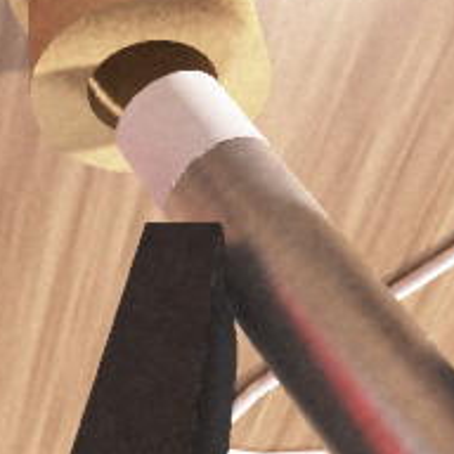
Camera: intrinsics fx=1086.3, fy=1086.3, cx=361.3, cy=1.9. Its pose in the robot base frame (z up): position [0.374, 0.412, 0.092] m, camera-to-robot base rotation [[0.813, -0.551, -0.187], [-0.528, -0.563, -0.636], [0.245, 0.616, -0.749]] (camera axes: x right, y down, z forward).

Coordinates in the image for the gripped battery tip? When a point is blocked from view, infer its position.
(168, 116)
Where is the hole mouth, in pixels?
(153, 89)
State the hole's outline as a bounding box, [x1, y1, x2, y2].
[87, 40, 218, 135]
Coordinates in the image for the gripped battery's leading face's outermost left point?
(116, 139)
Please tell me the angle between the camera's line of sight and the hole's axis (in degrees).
43.1°
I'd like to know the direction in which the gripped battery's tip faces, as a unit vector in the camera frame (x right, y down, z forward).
[-0.57, -0.54, 0.62]
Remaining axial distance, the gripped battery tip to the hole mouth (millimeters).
2.7 mm
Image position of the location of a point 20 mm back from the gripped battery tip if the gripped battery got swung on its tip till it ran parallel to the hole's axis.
(197, 298)
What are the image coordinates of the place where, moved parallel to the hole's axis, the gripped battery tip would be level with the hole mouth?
(164, 95)
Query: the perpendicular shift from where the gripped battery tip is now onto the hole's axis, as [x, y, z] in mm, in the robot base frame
[-0.2, 1.3, 0.0]
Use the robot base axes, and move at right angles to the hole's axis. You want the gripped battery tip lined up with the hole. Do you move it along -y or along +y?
+y
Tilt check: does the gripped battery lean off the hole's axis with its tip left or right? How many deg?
left, 20.4°
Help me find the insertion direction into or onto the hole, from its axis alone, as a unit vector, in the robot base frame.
[0.00, 0.00, -1.00]
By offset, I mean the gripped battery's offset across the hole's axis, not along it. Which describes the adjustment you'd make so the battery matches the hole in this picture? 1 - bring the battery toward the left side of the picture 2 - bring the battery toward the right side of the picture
1
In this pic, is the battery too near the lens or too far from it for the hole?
Too far
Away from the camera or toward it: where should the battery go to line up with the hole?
Toward it
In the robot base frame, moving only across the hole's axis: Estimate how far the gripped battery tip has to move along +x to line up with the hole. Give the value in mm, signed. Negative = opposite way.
-0.2
